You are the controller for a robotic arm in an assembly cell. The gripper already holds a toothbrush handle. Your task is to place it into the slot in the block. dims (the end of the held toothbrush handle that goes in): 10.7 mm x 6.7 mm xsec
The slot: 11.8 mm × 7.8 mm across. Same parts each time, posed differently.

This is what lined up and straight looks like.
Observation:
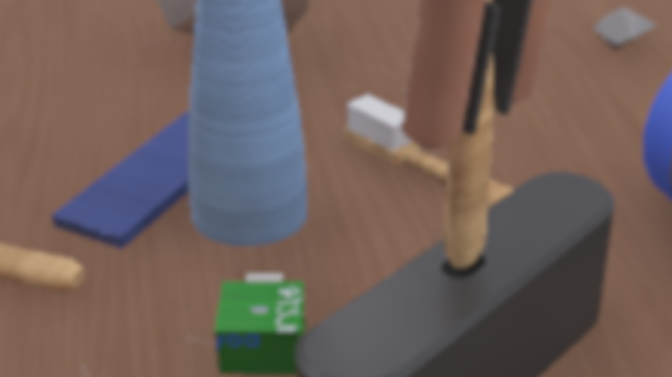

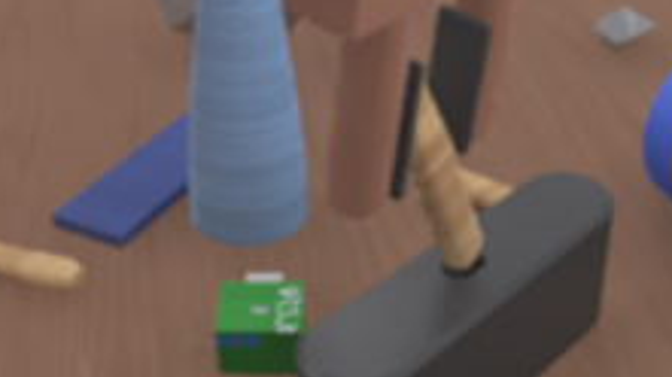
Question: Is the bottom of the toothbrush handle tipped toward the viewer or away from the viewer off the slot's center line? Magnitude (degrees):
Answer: 21.4° away
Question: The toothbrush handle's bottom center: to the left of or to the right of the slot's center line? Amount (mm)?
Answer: 0.2 mm right
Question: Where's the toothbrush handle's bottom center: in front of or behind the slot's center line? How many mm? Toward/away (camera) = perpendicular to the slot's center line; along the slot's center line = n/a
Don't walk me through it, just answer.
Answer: 0.2 mm behind
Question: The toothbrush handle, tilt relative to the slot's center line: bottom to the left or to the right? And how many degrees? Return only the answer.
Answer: 13.0° right
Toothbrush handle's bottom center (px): (465, 258)
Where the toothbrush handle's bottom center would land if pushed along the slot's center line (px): (464, 263)

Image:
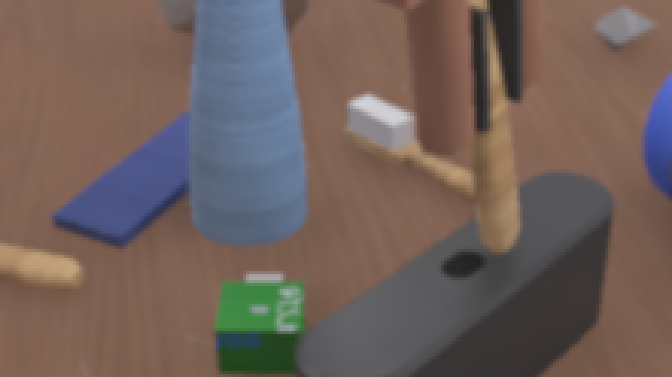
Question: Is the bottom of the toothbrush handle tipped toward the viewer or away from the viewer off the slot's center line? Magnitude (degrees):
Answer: 4.4° away
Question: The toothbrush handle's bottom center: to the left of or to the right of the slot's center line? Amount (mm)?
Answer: 8.4 mm right
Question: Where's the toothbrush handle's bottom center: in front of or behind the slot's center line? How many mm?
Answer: 6.7 mm behind
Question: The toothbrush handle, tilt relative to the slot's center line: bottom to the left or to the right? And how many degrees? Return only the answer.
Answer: 8.9° right
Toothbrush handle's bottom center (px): (502, 246)
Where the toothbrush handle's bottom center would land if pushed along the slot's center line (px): (501, 249)

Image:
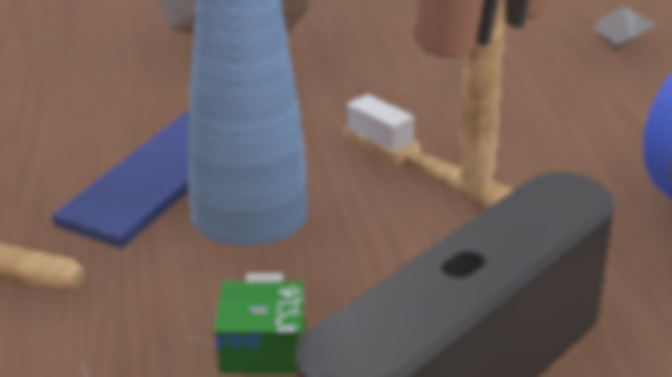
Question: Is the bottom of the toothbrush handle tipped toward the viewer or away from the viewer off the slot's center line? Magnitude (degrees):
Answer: 0.0°
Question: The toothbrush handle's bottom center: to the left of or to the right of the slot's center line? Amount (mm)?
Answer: 1.8 mm right
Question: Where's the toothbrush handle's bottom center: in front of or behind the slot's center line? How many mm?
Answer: 1.6 mm in front
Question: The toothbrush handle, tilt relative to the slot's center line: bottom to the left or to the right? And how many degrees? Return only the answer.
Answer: 0.0°
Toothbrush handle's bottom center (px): (476, 186)
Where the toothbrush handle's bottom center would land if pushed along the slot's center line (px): (471, 269)

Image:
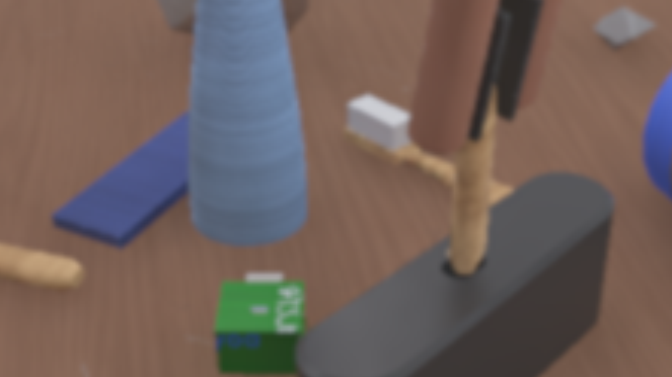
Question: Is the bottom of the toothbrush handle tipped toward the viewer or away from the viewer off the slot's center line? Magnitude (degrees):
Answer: 0.3° away
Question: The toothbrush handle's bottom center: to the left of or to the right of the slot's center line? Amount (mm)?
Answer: 0.6 mm right
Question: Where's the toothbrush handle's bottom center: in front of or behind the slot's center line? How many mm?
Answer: 2.4 mm in front
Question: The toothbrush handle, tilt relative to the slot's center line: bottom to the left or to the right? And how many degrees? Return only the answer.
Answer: 0.7° left
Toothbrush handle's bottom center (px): (466, 265)
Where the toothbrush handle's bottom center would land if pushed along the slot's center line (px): (465, 270)

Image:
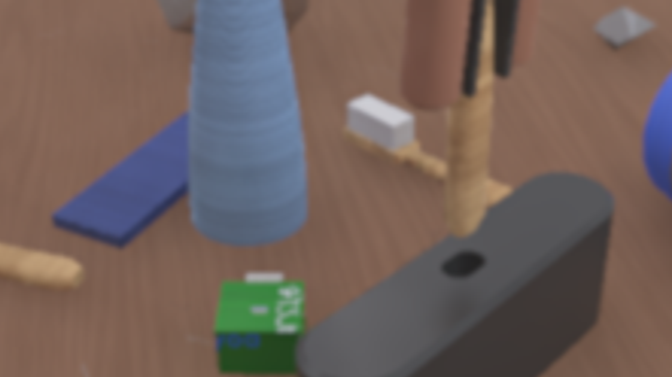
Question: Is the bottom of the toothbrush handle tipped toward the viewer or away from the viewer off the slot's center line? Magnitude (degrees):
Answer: 0.0°
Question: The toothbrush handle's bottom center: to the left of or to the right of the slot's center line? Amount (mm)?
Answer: 0.4 mm left
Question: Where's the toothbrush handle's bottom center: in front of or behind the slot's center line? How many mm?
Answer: 0.1 mm in front
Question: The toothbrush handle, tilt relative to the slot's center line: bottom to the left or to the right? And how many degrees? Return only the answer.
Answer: 0.1° right
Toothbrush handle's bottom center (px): (463, 229)
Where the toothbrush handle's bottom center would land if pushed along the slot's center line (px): (461, 264)

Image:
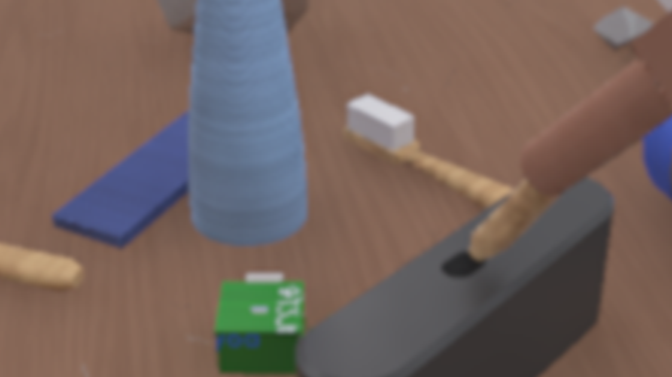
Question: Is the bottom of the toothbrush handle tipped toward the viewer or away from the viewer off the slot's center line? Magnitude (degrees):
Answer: 16.5° away
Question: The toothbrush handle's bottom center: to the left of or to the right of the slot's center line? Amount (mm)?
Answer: 3.7 mm right
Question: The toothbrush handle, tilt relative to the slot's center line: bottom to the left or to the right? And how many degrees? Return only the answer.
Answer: 28.9° left
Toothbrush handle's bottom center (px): (481, 250)
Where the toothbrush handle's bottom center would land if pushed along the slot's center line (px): (480, 264)

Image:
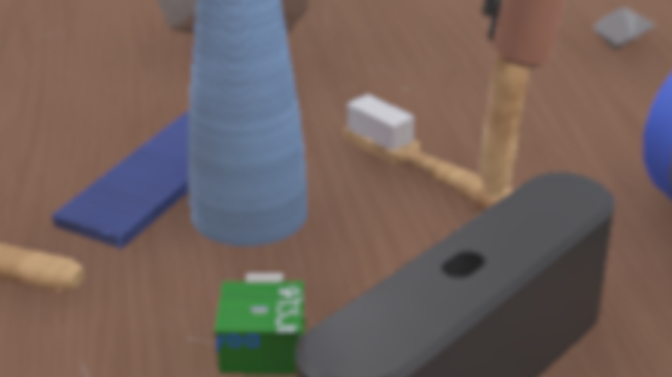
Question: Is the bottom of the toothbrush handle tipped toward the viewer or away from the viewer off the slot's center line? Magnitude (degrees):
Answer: 3.1° toward
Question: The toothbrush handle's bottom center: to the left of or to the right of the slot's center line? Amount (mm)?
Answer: 5.2 mm right
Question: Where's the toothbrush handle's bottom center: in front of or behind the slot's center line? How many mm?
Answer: 1.7 mm behind
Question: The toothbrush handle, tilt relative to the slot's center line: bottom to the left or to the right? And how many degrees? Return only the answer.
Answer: 4.5° left
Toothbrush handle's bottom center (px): (492, 188)
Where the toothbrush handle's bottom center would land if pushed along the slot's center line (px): (487, 261)
